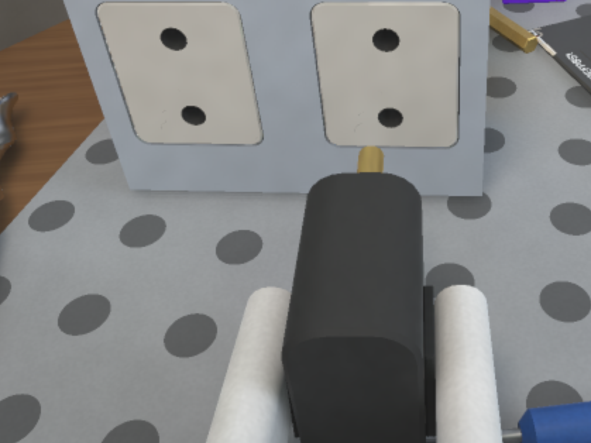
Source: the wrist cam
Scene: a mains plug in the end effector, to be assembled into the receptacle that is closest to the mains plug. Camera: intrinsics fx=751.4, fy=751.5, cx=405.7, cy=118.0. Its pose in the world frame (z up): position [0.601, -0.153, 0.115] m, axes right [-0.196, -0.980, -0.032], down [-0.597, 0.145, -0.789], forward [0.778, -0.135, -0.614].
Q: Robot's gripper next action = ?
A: Swing the mains plug's tail end 2.8° left, pivoting on its tip. Move the mains plug 6.6 mm to the near side. Then guide it straight in.

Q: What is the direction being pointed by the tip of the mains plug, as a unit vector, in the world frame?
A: [0.98, -0.21, 0.01]

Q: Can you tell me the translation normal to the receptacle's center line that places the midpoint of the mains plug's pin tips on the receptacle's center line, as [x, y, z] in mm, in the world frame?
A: [-0.2, -0.7, 6.6]

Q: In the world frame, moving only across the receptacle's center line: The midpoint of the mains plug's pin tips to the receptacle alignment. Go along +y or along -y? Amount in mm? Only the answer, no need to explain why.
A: 0.7 mm -y

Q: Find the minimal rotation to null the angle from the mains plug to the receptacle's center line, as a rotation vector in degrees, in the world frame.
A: [0, 0, -3]

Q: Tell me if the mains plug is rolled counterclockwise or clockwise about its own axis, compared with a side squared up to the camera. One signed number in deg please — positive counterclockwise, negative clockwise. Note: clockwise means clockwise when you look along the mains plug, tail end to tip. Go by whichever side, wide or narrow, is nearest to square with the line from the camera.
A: +6.0

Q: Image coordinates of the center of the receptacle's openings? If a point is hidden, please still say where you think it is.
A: (388, 80)

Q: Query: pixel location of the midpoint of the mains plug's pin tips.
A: (374, 193)

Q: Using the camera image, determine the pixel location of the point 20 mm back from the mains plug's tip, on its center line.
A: (369, 281)

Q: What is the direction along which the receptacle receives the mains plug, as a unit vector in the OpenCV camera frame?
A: [0.06, -0.61, 0.79]

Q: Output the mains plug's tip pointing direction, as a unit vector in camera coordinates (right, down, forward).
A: [0.01, -0.62, 0.78]

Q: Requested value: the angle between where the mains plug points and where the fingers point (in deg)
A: 10.0

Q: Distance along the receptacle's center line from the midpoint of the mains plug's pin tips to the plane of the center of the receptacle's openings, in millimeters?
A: 25.8 mm

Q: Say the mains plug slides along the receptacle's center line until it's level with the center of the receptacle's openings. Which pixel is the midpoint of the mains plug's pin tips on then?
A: (386, 106)

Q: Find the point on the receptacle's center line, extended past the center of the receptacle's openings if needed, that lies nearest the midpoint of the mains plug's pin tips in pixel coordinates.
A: (376, 166)

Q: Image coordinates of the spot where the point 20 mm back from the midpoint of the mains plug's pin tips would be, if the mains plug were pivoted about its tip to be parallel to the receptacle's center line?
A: (362, 281)
